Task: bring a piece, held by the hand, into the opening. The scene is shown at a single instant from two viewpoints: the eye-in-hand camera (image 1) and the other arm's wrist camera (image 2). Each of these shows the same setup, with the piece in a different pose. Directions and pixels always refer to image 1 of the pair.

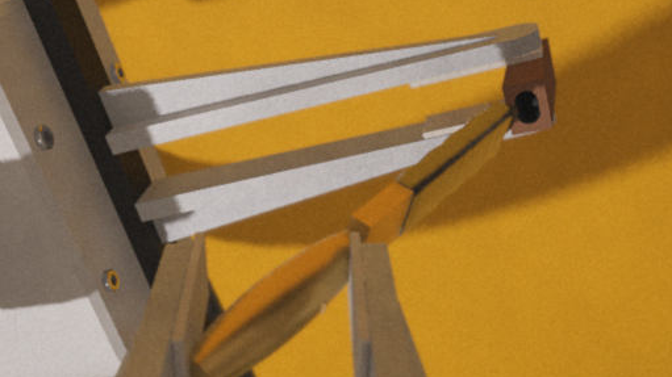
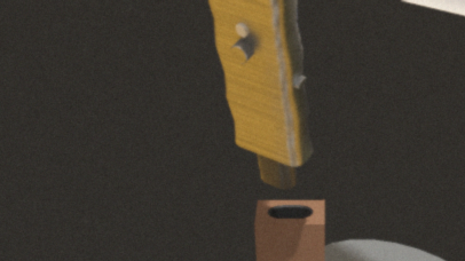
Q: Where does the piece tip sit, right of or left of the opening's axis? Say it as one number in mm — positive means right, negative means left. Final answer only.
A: -3.0
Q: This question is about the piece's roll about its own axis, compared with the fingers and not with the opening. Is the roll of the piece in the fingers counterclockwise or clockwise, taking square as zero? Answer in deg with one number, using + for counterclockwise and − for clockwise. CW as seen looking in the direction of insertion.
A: -13
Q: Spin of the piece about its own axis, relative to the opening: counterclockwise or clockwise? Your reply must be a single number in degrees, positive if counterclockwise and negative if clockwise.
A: -32

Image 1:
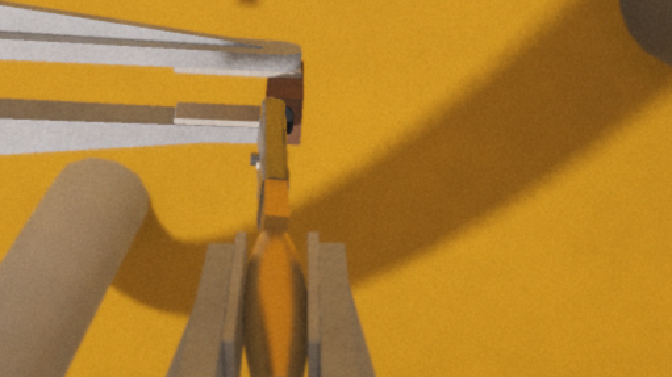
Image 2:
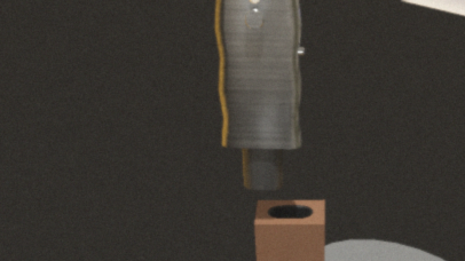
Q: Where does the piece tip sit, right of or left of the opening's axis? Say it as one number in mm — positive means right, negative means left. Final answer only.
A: -2.4
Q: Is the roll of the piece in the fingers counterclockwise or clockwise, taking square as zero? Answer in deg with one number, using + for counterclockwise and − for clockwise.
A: -7
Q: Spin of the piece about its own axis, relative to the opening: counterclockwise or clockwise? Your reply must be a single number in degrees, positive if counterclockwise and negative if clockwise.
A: -3

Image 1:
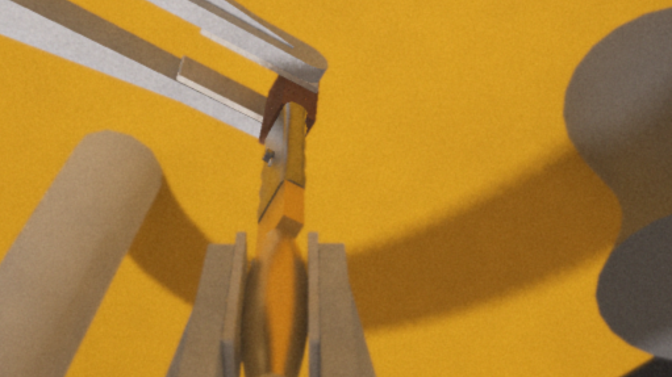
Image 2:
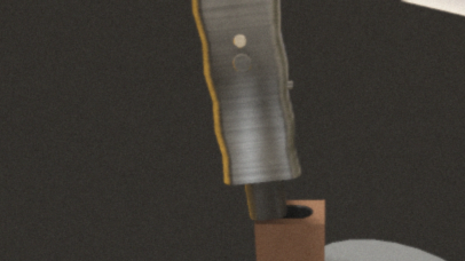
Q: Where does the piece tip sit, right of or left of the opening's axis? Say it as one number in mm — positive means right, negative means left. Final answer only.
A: -0.6
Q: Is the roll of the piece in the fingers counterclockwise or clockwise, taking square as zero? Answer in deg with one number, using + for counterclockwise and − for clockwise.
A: -29
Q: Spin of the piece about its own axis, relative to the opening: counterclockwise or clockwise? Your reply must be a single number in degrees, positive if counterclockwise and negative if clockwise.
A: 1
